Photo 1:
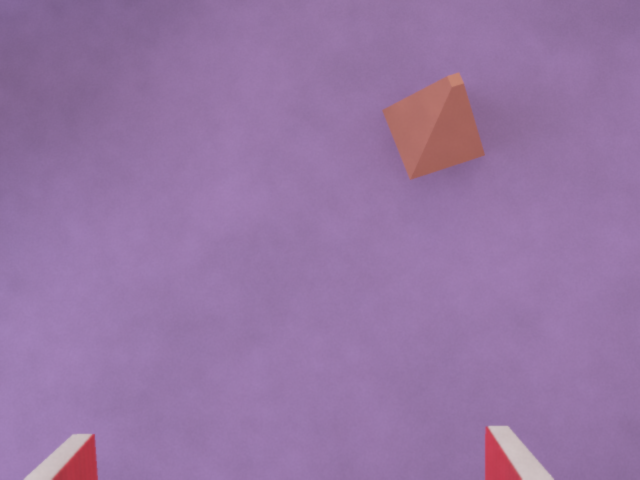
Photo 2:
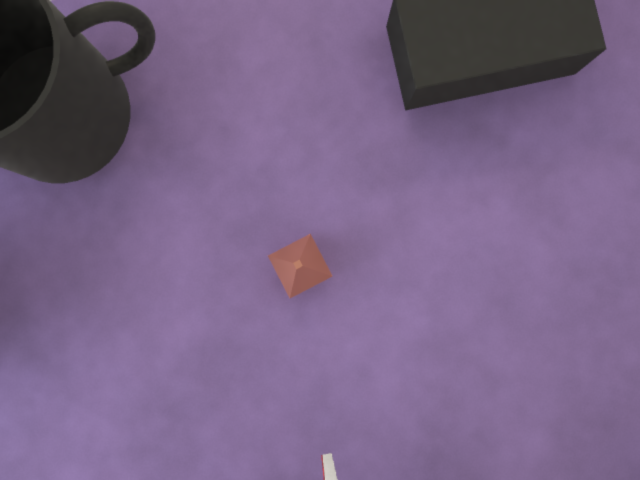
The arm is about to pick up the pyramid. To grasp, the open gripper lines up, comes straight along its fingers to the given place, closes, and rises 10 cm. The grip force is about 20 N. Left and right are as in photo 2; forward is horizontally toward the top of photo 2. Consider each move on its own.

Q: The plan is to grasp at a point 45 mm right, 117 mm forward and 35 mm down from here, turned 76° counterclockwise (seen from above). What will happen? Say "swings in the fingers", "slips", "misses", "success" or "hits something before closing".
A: slips

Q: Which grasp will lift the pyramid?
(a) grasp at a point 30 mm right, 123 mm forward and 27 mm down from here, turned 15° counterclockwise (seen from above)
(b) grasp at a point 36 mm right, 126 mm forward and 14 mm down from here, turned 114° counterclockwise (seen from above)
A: (a)

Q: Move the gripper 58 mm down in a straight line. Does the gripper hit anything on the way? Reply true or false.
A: true

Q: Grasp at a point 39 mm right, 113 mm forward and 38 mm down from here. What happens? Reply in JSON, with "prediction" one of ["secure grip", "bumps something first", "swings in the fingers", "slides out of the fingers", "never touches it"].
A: {"prediction": "secure grip"}

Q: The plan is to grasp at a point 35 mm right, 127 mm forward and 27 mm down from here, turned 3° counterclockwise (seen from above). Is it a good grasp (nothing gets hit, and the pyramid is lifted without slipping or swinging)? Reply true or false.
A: true
